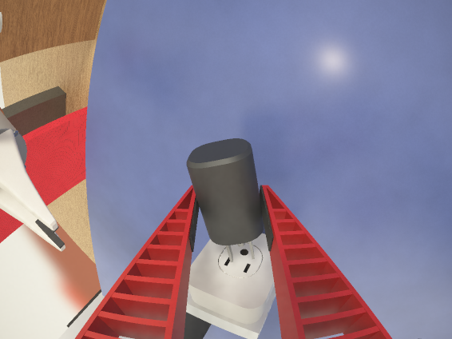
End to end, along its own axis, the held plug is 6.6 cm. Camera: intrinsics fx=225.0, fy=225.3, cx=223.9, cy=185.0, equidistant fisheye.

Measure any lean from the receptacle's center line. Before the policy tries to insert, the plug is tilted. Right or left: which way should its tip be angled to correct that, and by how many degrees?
Left, 11 degrees

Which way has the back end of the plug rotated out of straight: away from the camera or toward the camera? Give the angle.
Away from the camera, 4°

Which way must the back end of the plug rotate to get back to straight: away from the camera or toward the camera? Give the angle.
Toward the camera, 4°

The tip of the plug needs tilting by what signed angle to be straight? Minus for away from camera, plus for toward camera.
-4°

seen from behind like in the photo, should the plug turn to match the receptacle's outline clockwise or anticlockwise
clockwise

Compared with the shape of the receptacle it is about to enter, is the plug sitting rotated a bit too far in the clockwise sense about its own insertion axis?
No

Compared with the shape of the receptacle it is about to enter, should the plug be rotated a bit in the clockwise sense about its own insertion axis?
Yes
